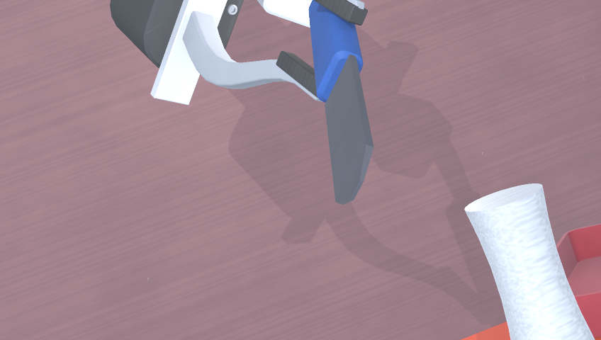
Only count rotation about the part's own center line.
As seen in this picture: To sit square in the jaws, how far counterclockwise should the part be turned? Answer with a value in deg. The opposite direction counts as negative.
0.3
